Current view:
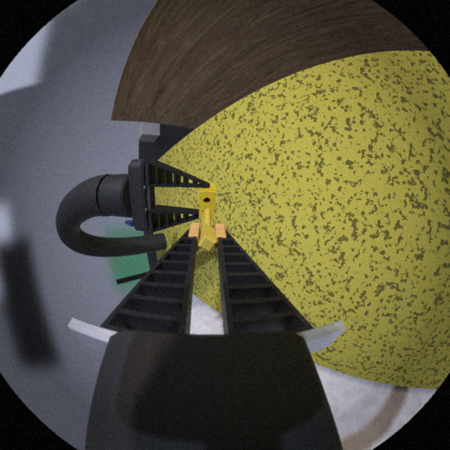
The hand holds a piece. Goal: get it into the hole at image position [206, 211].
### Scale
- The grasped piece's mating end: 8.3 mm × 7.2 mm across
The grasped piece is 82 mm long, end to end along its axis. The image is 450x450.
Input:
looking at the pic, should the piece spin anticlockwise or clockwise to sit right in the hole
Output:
anticlockwise
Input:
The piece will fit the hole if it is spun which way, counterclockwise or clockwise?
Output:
counterclockwise
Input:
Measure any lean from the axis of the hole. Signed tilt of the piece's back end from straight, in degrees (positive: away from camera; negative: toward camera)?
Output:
-2°
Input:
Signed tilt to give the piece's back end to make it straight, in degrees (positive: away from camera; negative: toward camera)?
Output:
+2°
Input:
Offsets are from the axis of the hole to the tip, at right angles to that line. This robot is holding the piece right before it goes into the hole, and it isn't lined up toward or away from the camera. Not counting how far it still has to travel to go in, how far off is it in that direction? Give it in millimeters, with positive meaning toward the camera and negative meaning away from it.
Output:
+6.1 mm
